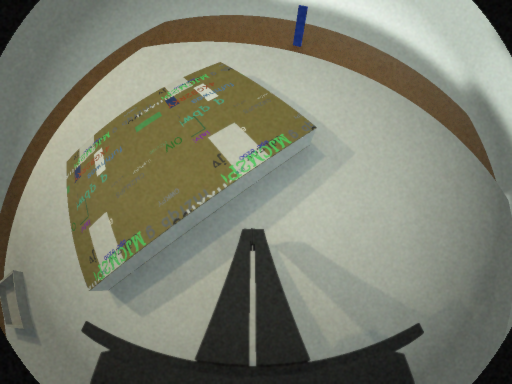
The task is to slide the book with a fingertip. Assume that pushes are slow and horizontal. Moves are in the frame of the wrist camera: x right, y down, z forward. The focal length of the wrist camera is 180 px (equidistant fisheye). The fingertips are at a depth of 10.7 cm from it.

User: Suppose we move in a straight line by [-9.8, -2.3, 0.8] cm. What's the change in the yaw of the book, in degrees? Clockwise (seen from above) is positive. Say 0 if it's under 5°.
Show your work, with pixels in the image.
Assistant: The push goes from [253, 231] to [127, 193].
In the image, it goes mostly left.
The center of mass is at [160, 147].
The push's line passes below the center of mass.
Pushing left, below the center of mass, turns it clockwise.
Answer: 26

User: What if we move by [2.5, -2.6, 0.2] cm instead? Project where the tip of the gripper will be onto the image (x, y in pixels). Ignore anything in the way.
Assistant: [293, 188]

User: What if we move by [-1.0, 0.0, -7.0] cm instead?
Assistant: [205, 293]
